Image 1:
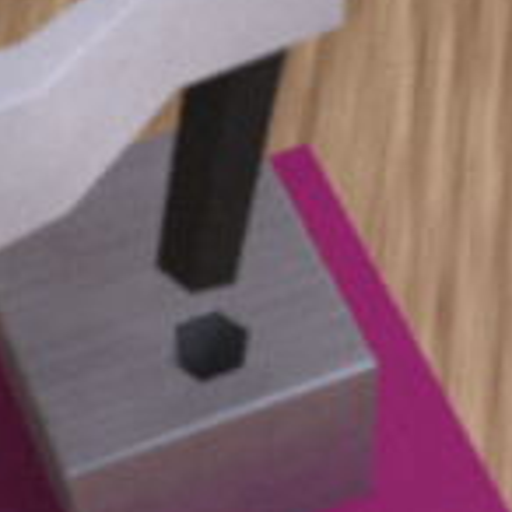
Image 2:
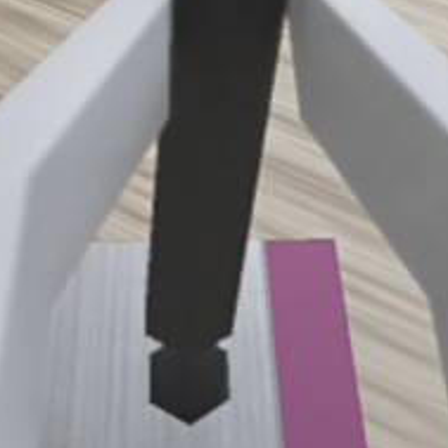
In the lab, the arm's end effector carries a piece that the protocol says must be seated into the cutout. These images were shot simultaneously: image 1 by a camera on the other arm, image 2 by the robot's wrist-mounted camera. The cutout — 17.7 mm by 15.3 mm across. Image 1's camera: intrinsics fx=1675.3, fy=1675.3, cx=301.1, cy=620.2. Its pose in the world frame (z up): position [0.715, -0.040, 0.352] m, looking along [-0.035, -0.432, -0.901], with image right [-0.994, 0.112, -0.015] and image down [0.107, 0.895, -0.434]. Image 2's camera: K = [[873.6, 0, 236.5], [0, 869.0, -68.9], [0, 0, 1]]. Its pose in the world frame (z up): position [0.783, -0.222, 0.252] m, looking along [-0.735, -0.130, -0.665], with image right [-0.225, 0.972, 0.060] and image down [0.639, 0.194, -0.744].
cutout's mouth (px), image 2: (189, 376)
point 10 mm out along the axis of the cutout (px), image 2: (190, 354)
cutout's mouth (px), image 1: (207, 345)
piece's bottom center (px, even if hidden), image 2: (187, 316)
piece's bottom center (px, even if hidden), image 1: (197, 261)
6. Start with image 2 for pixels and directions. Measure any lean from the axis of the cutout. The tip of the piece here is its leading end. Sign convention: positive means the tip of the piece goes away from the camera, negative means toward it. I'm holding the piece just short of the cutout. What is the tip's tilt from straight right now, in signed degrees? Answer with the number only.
-11
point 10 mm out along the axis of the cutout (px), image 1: (204, 315)
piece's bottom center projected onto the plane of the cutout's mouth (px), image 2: (184, 375)
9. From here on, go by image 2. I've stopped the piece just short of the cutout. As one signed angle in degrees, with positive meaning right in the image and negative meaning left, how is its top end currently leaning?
2°
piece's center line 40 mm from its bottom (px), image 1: (226, 108)
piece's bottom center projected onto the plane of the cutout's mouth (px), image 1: (206, 341)
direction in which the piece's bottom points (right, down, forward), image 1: [-0.17, 0.44, 0.88]
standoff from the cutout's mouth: 25.5 mm
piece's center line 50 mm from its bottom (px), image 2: (213, 102)
